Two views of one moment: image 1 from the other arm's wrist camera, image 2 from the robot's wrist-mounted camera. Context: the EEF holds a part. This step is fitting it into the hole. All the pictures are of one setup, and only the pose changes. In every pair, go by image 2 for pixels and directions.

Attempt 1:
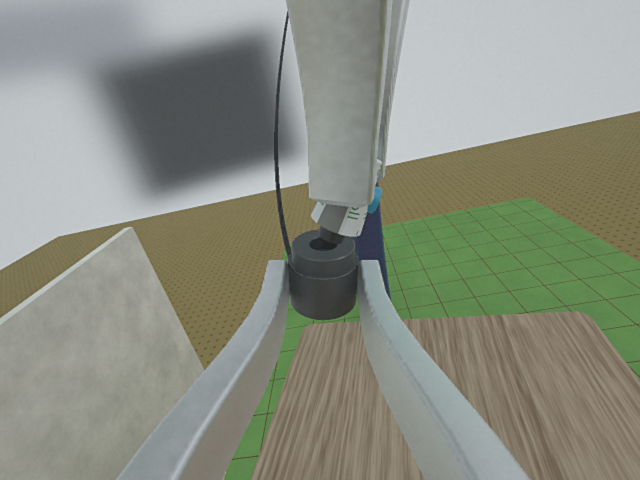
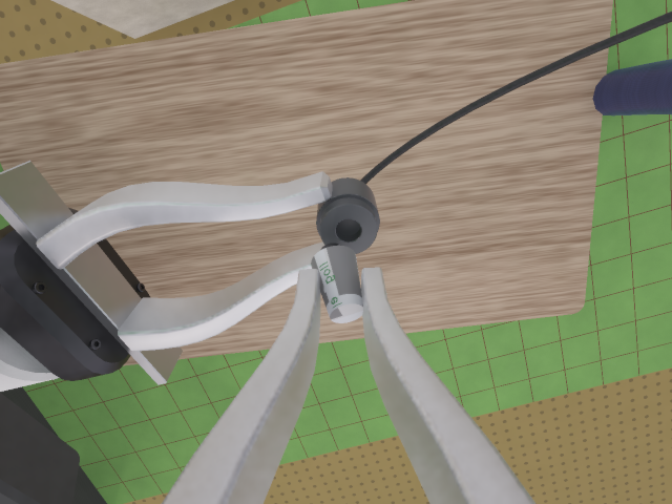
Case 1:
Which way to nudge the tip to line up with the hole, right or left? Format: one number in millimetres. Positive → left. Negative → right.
-6.8
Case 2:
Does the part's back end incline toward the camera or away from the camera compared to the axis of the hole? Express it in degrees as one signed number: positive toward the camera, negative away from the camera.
-18
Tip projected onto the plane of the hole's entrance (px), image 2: (331, 241)

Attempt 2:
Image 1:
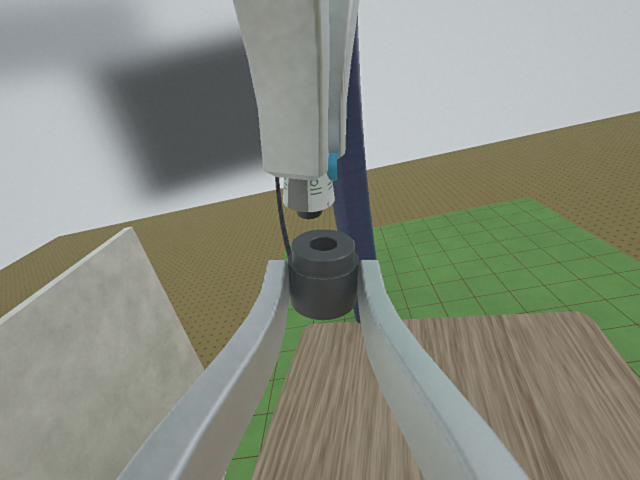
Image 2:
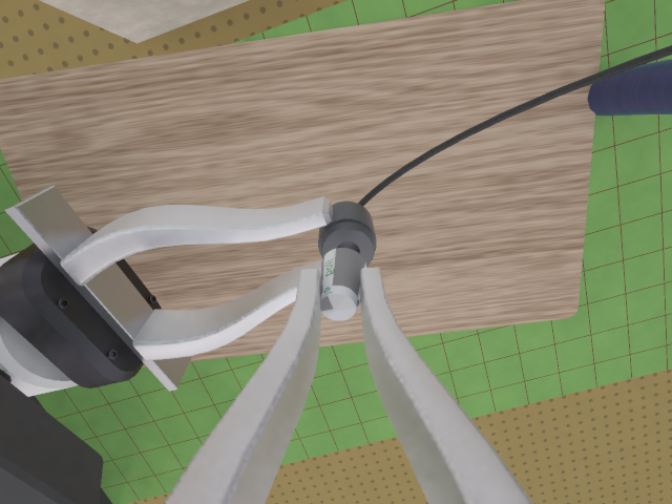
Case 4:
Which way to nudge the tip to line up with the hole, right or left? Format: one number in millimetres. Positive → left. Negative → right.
-1.3
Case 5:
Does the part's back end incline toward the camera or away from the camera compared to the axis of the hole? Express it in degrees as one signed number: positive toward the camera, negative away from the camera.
-1
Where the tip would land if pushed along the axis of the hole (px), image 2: (344, 243)
